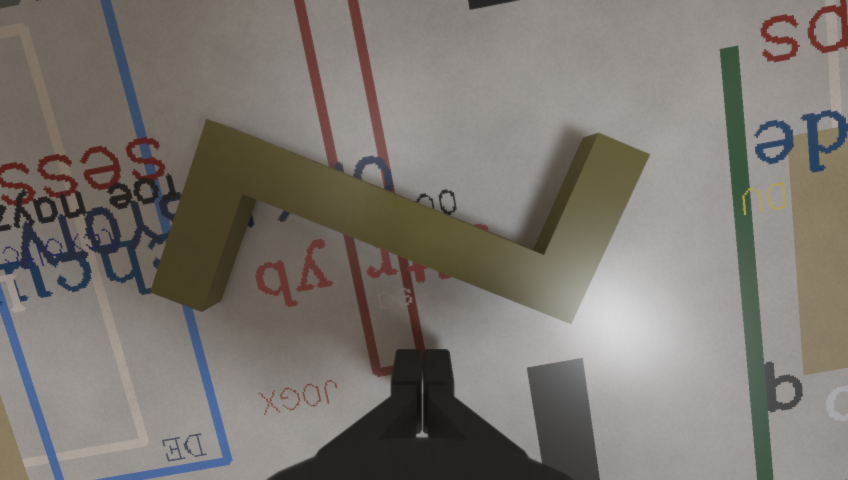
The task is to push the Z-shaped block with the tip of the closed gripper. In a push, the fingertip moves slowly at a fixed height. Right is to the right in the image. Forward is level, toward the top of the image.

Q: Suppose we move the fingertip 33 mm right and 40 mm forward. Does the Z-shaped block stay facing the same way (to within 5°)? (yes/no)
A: no

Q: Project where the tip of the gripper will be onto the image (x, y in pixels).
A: [535, 241]

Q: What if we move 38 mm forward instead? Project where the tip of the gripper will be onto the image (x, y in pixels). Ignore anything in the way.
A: [422, 248]
